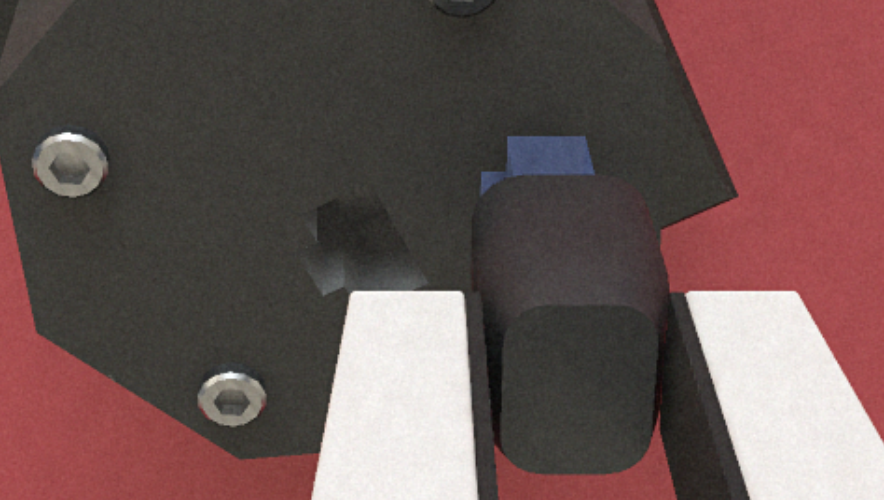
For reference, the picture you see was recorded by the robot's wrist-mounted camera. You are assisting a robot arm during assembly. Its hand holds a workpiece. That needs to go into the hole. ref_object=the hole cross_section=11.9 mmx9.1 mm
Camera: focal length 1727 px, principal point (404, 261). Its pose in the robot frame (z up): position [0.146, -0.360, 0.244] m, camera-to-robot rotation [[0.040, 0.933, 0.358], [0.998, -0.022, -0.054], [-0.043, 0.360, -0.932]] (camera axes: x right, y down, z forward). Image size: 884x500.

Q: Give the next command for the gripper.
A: Tilt the workpiece's rear end 2° right and 7° farther from the camera, pivoting on its tip. Turn it 26° counterclockwise, as seen from its rear end. Move the workpiece 16.2 mm left and 4.3 mm farther from the camera. Then push it straight in.

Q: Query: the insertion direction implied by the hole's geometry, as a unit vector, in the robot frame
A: [-0.21, -0.09, -0.97]

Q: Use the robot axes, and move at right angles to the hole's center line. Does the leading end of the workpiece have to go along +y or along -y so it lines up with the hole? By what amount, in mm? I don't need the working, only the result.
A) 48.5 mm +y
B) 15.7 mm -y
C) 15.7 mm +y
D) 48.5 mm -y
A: B

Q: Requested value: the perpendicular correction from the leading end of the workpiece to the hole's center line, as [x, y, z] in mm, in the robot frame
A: [6.0, -15.7, 0.2]
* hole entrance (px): (365, 249)
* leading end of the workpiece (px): (543, 196)
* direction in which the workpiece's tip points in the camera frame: [0.00, -0.44, 0.90]
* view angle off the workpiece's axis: 24°
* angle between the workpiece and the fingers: 0°
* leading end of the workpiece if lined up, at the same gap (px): (366, 266)
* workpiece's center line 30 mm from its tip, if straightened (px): (595, 409)
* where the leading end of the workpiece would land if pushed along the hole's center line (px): (539, 180)
